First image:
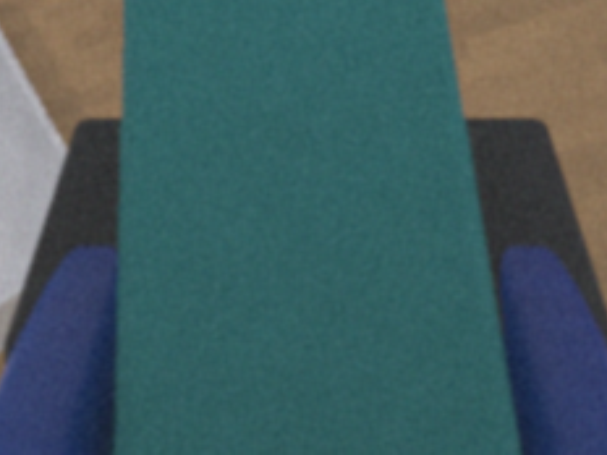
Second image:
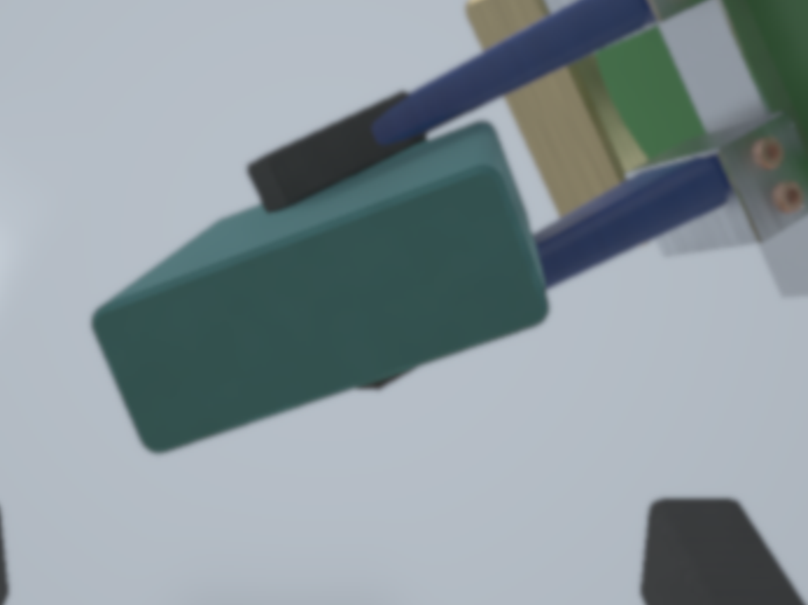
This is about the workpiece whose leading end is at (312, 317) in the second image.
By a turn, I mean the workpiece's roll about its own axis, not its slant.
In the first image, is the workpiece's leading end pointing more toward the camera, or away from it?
away

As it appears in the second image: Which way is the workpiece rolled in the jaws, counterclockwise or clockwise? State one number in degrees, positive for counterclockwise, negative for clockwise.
-4.5

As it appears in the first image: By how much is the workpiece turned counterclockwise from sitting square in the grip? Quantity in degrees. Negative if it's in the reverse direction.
4.5

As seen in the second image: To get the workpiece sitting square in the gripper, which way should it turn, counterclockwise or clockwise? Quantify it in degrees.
counterclockwise, 4.5°

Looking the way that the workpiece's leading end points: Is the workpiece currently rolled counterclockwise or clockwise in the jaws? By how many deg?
counterclockwise, 4.5°
